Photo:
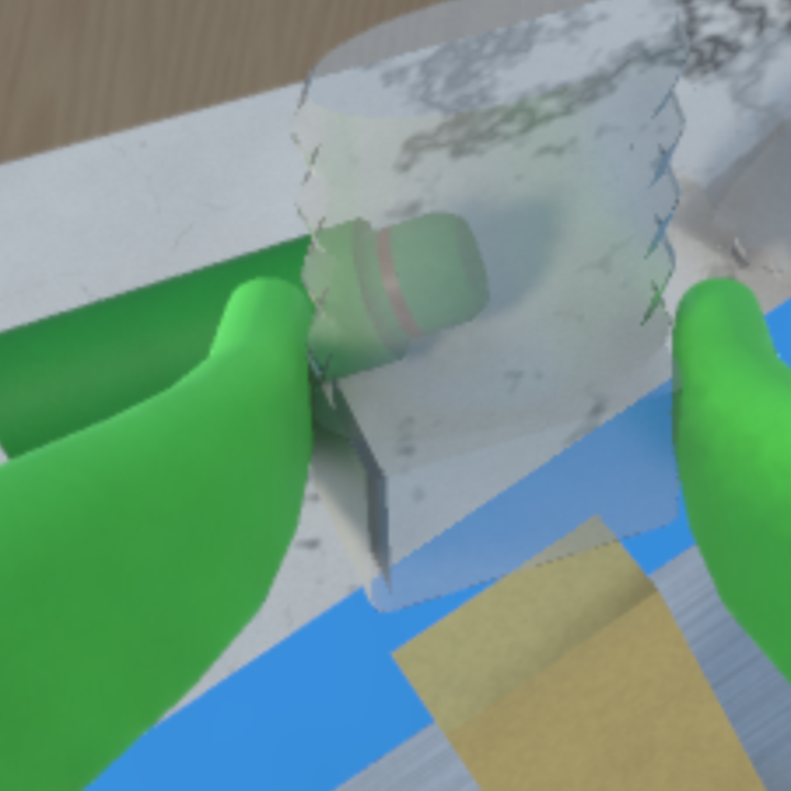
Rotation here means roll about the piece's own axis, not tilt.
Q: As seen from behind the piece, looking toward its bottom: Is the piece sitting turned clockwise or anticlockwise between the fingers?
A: anticlockwise
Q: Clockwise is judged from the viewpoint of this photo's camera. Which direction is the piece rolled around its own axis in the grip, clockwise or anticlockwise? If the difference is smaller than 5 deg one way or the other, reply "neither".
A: anticlockwise
